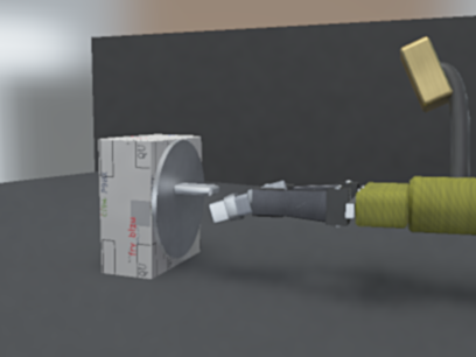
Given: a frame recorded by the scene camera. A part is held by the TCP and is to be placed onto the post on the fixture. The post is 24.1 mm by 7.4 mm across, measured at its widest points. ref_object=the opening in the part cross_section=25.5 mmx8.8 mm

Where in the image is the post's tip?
(215, 190)

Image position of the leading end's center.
(215, 212)

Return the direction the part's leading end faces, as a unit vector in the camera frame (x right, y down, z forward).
[-0.95, 0.26, 0.18]

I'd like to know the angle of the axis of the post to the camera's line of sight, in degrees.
70

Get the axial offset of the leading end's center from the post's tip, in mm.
5.6

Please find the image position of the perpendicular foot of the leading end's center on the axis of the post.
(221, 191)

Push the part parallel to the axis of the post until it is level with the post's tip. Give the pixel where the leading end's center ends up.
(209, 212)

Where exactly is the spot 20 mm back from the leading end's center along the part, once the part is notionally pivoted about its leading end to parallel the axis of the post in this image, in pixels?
(237, 214)

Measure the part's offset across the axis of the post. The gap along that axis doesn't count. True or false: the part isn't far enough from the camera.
True

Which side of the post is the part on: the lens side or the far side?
the lens side

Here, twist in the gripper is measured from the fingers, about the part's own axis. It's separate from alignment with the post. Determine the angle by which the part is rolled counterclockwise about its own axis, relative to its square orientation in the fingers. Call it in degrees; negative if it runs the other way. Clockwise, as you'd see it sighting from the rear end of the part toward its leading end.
0

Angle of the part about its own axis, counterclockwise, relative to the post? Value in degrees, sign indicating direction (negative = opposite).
-4

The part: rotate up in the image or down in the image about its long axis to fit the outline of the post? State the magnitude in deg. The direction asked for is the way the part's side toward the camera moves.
4° down

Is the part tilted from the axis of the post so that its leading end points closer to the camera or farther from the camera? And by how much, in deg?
9° closer

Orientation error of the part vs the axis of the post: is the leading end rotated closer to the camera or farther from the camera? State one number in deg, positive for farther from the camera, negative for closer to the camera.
-9
